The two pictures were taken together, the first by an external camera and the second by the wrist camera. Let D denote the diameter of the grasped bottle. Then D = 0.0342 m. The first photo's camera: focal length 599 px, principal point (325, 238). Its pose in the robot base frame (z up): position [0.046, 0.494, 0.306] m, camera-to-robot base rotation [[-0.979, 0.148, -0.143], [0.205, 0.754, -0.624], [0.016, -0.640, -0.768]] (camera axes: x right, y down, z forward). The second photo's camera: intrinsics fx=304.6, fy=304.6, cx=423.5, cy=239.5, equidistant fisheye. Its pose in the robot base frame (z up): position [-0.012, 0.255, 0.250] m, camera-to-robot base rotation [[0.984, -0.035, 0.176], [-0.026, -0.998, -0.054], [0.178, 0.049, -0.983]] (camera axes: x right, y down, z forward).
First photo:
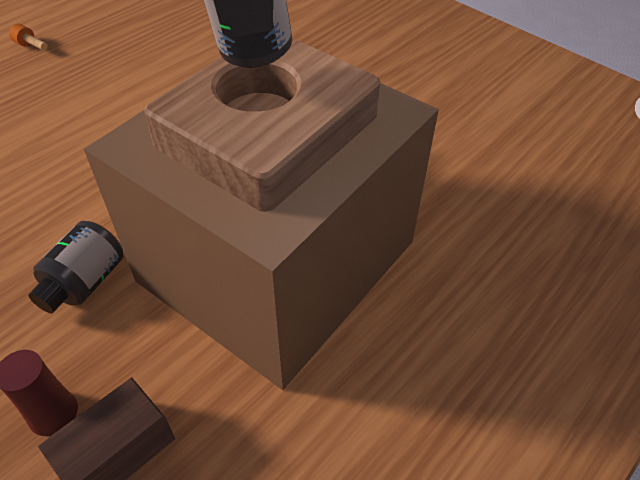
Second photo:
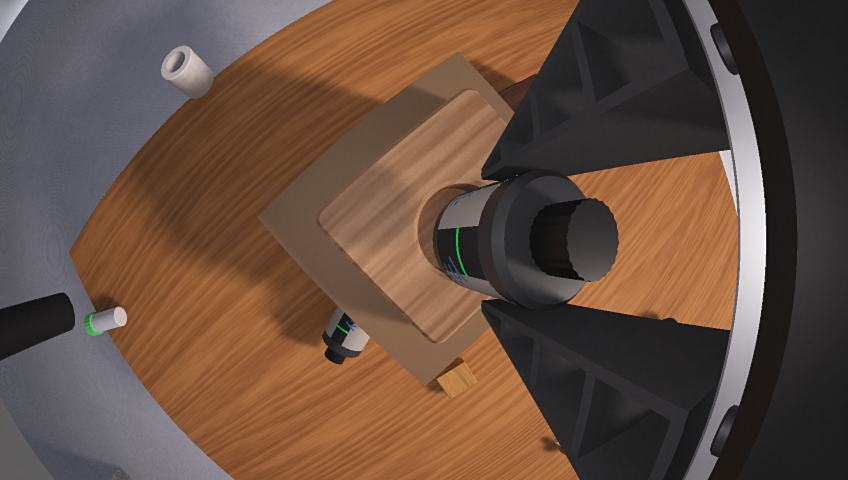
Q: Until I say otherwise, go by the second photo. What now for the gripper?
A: Swing the grasped bottle's tail end 3° toward the bottom of the picture and 7° nearer to the camera, pivoting on its leading end. Move the grasped bottle 3.2 mm toward the top of the picture. Then push it straight in.
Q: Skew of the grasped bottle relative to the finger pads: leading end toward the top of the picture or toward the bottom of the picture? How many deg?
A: 0°
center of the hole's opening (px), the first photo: (256, 83)
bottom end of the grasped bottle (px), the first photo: (256, 46)
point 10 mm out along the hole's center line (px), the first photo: (254, 65)
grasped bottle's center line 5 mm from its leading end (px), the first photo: (254, 37)
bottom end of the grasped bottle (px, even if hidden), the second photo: (476, 240)
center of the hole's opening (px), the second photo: (465, 230)
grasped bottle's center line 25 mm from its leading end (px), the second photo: (517, 240)
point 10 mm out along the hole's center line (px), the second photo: (473, 230)
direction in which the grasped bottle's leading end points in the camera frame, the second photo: [-0.30, 0.00, 0.95]
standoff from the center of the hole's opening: 17.8 mm
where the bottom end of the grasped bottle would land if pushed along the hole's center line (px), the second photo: (461, 237)
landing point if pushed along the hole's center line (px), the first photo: (259, 79)
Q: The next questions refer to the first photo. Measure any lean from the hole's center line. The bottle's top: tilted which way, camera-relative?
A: Toward the camera.
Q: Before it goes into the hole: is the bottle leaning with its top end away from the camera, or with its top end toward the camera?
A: toward
